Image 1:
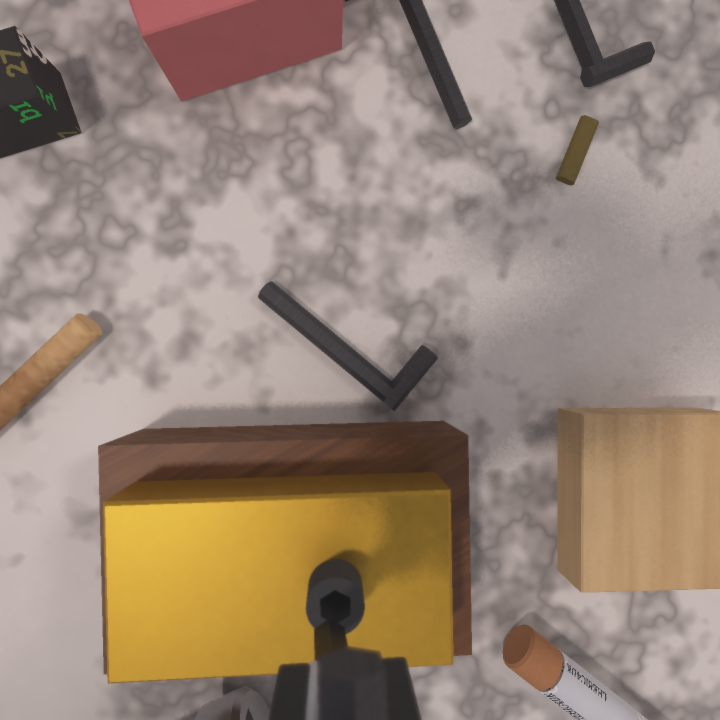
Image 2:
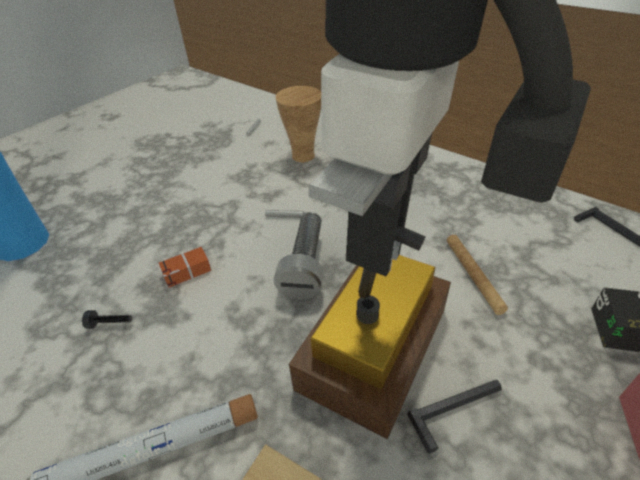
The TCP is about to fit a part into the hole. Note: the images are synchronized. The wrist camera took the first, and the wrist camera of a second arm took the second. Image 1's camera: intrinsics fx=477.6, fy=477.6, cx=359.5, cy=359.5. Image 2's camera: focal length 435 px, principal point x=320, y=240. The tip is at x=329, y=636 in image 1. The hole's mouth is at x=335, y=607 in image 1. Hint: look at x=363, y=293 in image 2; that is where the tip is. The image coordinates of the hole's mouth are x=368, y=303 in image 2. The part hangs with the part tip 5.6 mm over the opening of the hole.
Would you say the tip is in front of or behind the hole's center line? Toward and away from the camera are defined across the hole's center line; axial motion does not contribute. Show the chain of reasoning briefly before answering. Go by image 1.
Image 1: tip at x=329, y=636, hole at x=335, y=607
Image 2: tip at x=363, y=293, hole at x=368, y=303
Let g be the gap along the axis, d the offset away from image 1's camera, and s the offset to the right in image 1
s ≈ -1.4 mm
In image 1 it looks 5.9 mm out along the axis: 0.47 g + 0.88 d + 0.01 s = 5.9
In image 2 it looks -2.8 mm across the axis (right is positive): -0.91 d - 0.41 s = -2.8
Solving: g = 5.6 mm, d = 3.7 mm
So: behind
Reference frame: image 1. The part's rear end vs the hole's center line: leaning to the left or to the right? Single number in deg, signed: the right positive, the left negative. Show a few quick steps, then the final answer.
Tip at x=329, y=636
20 mm back along its center line: x=334, y=681
If it were straight, that would be at x=328, y=700
The difference has a component of 6.3 px to the right
At about 5.42 px/mm, that's 6.3 / 5.42 = 1.2 mm
Its rear end leans asin(1.2 / 20) = 3° that way, so its tip points to the left
So: 3
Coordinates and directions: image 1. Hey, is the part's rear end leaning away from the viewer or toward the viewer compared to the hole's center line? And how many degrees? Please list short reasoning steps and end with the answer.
If it were straight, the part would be seen about 31° from end-on
It's seen about 22° from end-on
Its rear end leans 31 - 22 = 9° toward the viewer, so its tip points away from the viewer
So: toward, 9°
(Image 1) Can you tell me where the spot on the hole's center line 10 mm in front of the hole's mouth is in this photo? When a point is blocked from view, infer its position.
x=335, y=631
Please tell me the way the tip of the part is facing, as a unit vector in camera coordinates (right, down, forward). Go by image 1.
[-0.11, 0.15, 0.98]
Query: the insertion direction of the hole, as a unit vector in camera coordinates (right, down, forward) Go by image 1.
[-0.05, -0.01, 1.00]
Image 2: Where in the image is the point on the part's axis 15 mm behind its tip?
x=367, y=279
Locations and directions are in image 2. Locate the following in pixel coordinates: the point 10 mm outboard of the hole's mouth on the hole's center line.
x=368, y=293
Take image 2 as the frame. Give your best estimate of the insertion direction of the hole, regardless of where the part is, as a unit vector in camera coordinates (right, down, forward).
[0.04, 0.73, 0.68]
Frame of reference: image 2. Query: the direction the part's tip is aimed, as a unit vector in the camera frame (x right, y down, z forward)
[-0.06, 0.64, 0.77]
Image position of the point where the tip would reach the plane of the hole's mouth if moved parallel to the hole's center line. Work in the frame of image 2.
x=363, y=300
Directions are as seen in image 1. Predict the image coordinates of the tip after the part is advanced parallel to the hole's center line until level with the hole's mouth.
x=329, y=622
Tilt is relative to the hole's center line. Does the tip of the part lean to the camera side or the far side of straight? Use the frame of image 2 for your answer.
It leans to the far side, by 7°.
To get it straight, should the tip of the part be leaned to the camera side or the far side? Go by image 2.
Lean it 7° to the camera side.
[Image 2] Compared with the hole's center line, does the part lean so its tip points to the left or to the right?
left
